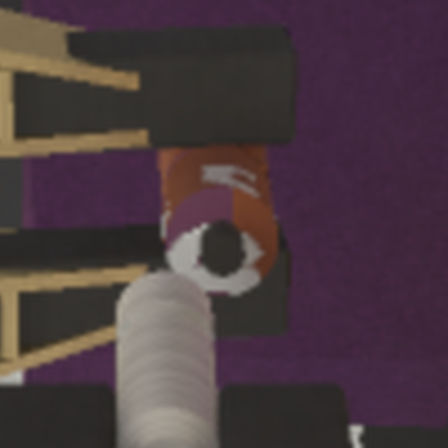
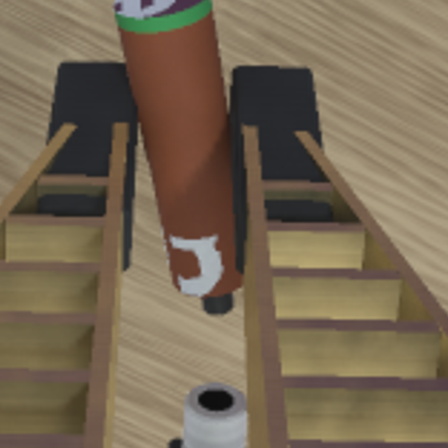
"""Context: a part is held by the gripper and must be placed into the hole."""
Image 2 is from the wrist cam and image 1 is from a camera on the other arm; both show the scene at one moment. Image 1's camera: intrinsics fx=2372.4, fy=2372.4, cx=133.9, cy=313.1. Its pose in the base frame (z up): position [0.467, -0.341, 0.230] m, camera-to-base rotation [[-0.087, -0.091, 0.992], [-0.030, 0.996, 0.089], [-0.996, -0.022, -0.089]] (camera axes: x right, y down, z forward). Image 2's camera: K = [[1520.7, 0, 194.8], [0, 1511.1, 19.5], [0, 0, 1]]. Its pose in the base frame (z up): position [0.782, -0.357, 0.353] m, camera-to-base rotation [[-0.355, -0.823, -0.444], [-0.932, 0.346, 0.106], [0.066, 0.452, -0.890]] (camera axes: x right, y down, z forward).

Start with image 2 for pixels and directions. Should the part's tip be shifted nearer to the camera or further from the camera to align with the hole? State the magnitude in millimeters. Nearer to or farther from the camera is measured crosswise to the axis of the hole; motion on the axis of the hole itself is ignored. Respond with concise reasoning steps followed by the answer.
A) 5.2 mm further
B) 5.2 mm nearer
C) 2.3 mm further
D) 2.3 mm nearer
Image 2: tip at [219, 307], hole at [216, 400]
Image 1: tip at [223, 256], hole at [164, 311]
Let g be the gap along the axis, d the offset away from image 2's camera, and s the offset to the right in image 2
s ≈ -0.2 mm
In image 2 it looks 11.1 mm out along the axis: 0.8 g + 0.6 d = 11.1
In image 1 it looks 5.2 mm across the axis (right is positive): 1.0 d - 0.02 s = 5.2
Solving: g = 10.0 mm, d = 5.2 mm
Answer: B

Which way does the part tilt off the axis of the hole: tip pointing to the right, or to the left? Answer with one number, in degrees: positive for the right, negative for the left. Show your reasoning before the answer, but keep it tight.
Tip at [219, 307]
30 mm back along its center line: [178, 88]
If it were straight, that would be at [229, 86]
The difference has a component of 50.9 px to the left
At about 8.74 px/mm, that's 50.9 / 8.74 = 5.8 mm
Its tail end leans asin(5.8 / 30) = 11° that way, so its tip points to the right
Answer: 11
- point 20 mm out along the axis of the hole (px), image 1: [161, 206]
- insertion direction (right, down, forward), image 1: [0.00, 0.47, -0.88]
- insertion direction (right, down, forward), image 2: [-0.03, 0.92, 0.39]
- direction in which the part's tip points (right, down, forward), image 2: [0.16, 0.91, 0.38]
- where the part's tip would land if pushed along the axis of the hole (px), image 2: [215, 374]
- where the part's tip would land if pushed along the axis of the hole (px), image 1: [227, 310]

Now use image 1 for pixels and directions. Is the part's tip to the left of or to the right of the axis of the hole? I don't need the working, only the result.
right

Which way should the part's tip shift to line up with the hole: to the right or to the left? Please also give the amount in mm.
left, 5.2 mm
